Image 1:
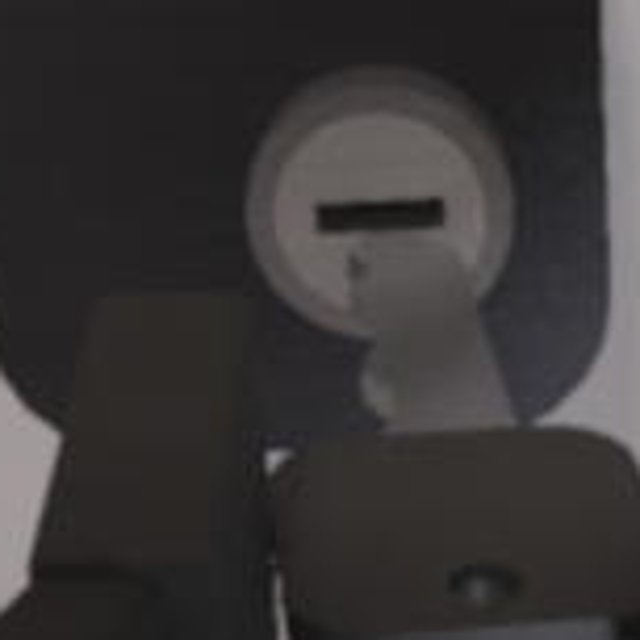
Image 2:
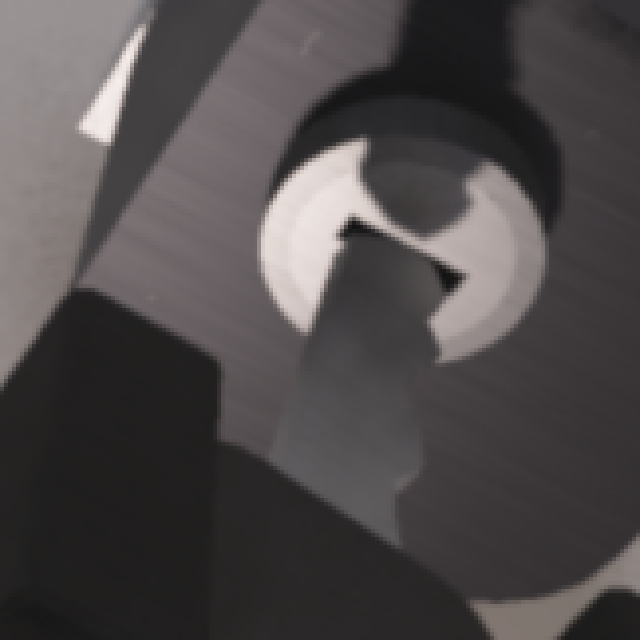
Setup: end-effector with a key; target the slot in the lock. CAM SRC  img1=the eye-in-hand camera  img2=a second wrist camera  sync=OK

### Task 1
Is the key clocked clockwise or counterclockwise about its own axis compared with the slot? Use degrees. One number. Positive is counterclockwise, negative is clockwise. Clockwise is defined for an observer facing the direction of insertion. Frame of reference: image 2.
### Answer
-3
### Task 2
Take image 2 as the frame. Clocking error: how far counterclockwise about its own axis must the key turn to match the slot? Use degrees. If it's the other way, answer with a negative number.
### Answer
3
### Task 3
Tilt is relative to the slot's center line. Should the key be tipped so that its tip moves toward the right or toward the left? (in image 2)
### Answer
Its tip should move toward the left.
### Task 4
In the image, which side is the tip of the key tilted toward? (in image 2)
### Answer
Right
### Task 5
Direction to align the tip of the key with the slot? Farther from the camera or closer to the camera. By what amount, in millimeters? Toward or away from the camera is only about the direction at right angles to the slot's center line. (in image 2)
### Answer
Farther, 1 mm
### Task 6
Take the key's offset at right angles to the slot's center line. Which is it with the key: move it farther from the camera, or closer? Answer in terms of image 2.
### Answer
Move it farther from the camera, 1 mm.
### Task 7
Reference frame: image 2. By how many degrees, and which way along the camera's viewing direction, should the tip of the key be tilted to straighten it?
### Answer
7° toward the camera
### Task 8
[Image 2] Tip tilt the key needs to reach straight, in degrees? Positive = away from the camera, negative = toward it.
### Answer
-7°
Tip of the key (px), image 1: (387, 244)
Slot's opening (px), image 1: (380, 215)
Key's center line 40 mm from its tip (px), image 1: (467, 539)
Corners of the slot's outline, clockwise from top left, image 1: (313, 203), (444, 196), (446, 228), (317, 234)
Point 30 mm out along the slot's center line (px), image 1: (362, 388)
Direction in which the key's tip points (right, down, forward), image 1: [-0.17, -0.52, 0.83]
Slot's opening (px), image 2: (401, 256)
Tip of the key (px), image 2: (404, 261)
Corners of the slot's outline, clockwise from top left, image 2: (351, 213), (469, 274), (450, 298), (333, 237)
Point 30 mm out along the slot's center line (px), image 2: (376, 577)
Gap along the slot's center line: 2 mm
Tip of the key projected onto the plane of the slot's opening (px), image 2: (406, 239)
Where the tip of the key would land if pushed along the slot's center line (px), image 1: (388, 233)
